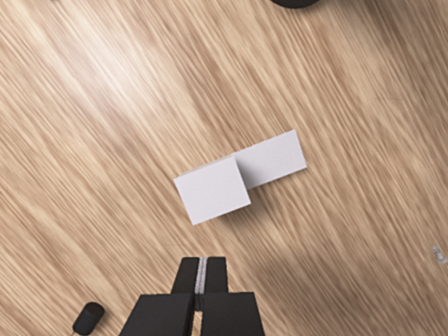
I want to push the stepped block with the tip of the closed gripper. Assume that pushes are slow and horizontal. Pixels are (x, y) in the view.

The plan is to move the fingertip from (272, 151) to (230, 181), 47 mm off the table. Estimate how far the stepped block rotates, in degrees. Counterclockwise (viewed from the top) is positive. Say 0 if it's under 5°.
0
